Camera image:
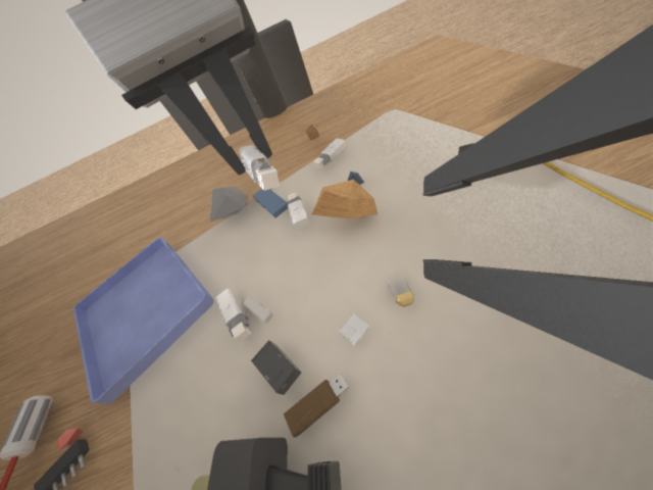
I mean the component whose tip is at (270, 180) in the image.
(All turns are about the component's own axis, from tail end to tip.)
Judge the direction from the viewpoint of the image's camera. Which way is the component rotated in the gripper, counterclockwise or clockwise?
Clockwise

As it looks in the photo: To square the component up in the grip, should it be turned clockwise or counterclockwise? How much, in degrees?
18° counterclockwise

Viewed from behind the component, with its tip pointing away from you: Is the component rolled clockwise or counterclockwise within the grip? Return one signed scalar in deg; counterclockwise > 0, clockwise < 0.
18
